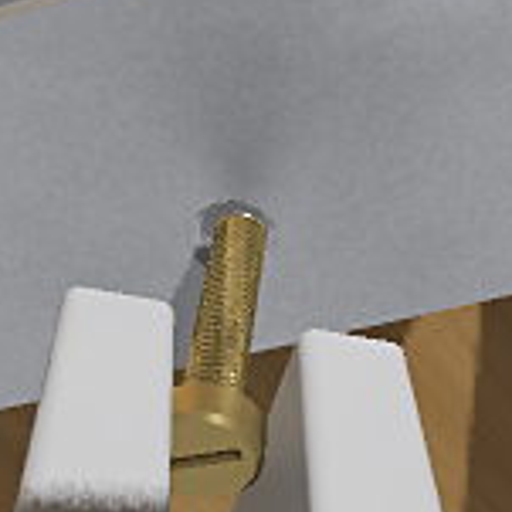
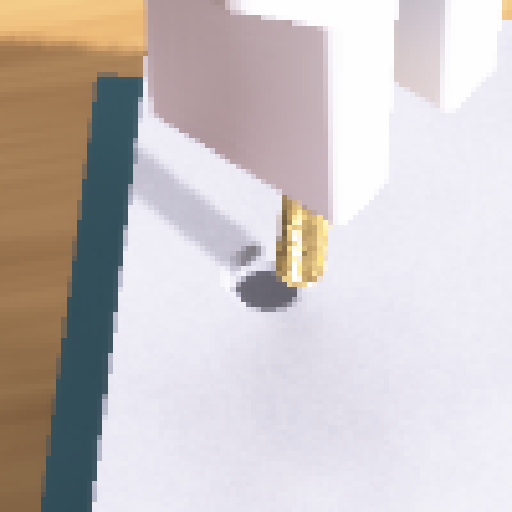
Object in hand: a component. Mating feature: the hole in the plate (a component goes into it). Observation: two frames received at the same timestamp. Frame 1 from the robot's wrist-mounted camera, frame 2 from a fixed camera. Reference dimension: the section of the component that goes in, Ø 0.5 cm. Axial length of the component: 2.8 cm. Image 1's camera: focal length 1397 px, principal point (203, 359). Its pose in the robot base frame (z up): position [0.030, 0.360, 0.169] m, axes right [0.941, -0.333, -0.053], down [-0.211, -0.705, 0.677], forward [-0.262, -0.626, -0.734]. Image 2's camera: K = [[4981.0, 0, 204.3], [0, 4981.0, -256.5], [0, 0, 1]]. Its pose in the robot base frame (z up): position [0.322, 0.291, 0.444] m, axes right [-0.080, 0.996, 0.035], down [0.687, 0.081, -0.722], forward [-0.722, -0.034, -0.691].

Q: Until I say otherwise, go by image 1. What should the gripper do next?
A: Swing the component's back end 4° to the right, pivoting on its tip. Move the component 0.7 mm to the left and 3.7 mm away from the viewer. Then slide it straight in.
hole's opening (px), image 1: (233, 238)
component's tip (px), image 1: (240, 232)
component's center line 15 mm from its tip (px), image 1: (221, 342)
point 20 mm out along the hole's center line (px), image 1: (224, 384)
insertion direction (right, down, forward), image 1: [0.05, -0.68, 0.73]
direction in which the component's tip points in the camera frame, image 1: [0.13, -0.67, 0.73]
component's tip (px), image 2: (299, 269)
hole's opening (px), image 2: (266, 277)
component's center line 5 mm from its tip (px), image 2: (303, 233)
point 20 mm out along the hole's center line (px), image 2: (275, 143)
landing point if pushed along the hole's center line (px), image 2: (297, 295)
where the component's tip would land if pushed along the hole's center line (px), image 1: (242, 207)
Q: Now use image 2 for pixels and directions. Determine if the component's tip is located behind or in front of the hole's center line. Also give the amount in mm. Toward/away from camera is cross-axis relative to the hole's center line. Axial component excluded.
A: 2.0 mm in front
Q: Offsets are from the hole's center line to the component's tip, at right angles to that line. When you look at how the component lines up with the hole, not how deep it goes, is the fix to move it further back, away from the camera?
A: Yes
